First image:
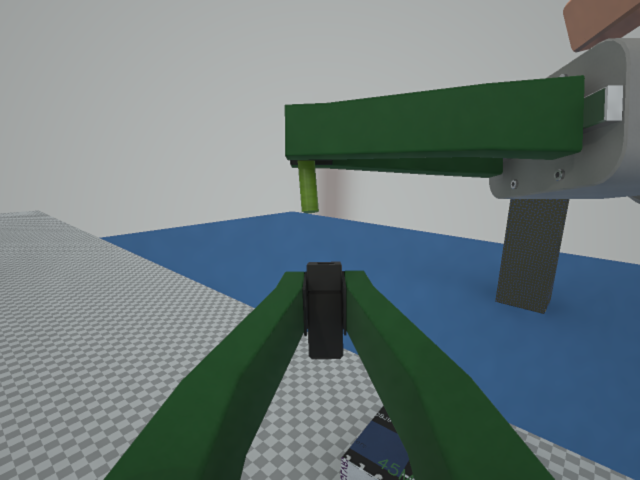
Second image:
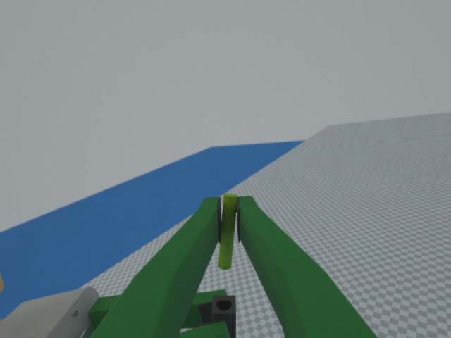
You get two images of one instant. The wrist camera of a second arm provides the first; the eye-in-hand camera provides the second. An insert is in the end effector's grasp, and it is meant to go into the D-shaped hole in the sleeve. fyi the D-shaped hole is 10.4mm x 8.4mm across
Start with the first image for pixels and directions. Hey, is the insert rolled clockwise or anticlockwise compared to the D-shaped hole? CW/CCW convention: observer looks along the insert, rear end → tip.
Clockwise
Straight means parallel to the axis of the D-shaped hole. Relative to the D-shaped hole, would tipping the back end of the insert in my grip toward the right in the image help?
Yes
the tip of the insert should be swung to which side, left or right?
left
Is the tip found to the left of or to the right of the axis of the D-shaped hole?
Left
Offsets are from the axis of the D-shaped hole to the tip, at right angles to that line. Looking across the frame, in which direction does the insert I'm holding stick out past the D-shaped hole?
To the left.
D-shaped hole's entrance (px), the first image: (324, 263)
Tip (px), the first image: (309, 212)
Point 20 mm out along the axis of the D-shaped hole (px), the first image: (323, 220)
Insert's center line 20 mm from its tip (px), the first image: (305, 170)
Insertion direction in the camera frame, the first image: [0.02, 1.00, 0.02]
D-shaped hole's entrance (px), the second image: (224, 303)
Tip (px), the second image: (224, 266)
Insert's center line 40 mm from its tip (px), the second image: (229, 209)
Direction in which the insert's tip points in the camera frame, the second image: [-0.08, 0.98, 0.16]
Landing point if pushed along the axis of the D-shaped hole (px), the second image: (225, 296)
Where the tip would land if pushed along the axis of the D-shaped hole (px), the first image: (310, 263)
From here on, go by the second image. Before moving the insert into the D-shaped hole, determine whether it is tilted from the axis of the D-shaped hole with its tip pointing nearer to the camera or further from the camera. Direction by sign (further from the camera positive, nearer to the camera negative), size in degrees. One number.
-4
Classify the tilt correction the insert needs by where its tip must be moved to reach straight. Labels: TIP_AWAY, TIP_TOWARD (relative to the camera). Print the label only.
TIP_AWAY
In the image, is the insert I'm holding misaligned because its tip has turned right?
No
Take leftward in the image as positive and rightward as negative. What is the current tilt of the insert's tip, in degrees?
5°
